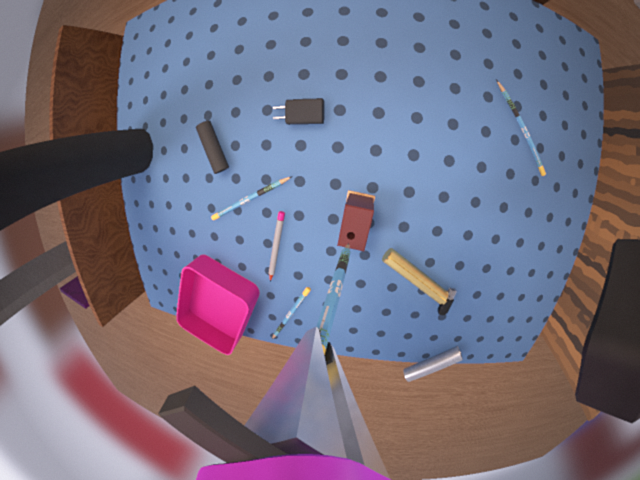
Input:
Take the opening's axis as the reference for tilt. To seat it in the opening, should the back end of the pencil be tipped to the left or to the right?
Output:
right
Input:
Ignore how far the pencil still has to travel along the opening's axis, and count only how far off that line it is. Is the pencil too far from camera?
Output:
No
